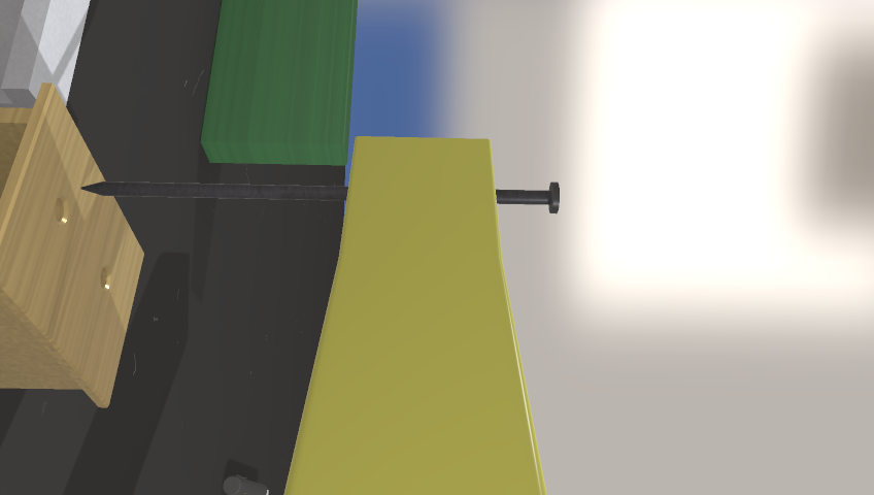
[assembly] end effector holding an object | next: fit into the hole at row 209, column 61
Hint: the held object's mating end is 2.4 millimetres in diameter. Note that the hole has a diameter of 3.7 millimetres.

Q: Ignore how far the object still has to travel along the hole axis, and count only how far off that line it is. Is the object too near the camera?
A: No

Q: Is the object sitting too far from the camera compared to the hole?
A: Yes

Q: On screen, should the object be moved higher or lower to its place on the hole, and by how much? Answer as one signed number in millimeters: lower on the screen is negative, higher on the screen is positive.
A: -3.5 mm
